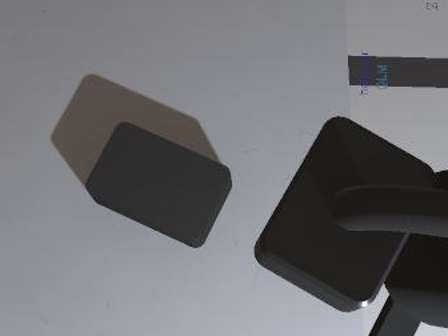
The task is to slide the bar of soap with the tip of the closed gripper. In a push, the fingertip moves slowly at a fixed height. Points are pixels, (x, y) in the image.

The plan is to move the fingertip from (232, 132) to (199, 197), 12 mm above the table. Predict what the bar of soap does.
It slides, and turns clockwise by about 30° (seen from above).
